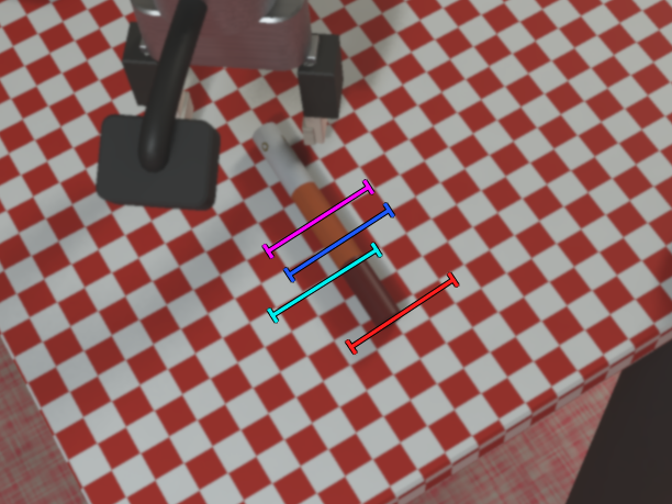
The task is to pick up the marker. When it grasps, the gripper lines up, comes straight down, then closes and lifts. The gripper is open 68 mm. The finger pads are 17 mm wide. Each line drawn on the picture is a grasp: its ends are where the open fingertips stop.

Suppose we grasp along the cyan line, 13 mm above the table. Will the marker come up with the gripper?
No.
